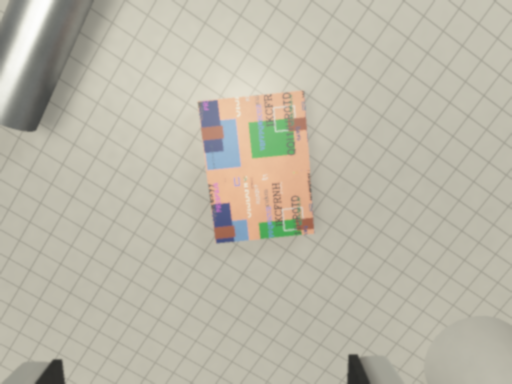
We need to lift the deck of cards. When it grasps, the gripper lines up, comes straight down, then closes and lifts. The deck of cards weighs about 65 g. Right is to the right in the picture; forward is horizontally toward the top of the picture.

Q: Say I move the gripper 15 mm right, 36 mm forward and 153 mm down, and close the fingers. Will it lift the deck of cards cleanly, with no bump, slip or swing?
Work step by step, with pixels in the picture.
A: Open fingertips: [200, 147] and [311, 146]
Their height above the table: 8 mm
Way in: clear.
The fingers overlap it by 9 mm from their tips.
Width at the pads: 59 mm
Once gripped, the pads press on it about 5° from head-on.
Weight: about 65 g
Center of mass: [257, 167], 12 mm horizontally from the middle of where it's gripped
The pads can hold that.
Answer: Yes
